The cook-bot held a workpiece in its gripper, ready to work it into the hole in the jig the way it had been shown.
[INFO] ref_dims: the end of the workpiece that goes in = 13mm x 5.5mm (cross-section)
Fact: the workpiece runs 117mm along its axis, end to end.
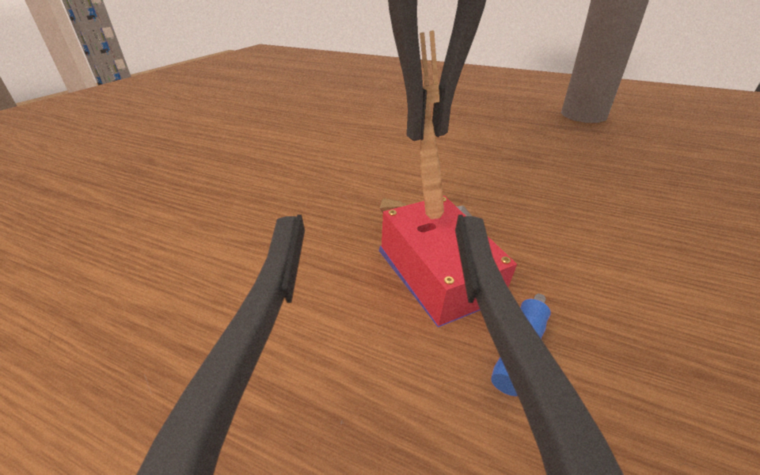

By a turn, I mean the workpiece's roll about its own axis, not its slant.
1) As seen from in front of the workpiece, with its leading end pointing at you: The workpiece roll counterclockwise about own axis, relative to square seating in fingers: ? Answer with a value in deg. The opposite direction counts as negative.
24.9
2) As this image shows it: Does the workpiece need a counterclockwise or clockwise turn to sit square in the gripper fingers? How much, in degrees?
counterclockwise, 24.9°
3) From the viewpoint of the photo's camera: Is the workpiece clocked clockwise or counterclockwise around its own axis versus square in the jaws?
clockwise
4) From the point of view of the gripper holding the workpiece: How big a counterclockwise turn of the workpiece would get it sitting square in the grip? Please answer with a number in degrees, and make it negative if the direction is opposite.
24.9
